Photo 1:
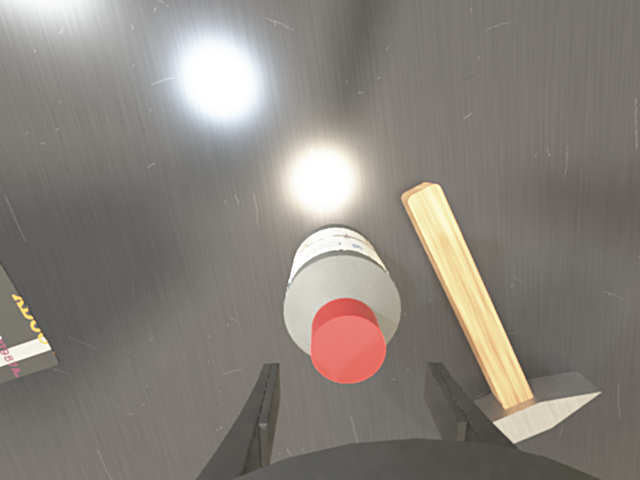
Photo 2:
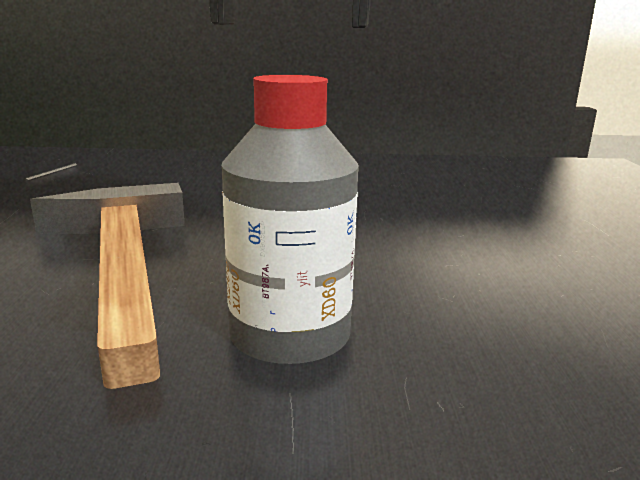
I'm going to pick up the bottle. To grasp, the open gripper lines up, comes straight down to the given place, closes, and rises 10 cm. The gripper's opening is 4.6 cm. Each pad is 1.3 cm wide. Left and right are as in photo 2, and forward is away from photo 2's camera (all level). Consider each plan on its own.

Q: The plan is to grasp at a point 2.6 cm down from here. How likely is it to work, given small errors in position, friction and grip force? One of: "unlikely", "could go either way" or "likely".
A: likely

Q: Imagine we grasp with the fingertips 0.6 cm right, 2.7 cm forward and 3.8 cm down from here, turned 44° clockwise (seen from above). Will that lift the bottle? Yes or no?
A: No

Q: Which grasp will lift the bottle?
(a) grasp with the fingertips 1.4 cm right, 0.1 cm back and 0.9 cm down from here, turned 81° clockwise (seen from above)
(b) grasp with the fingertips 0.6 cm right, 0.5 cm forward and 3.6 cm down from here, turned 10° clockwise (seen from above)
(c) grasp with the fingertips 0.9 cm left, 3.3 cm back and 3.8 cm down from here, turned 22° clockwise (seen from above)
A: (b)
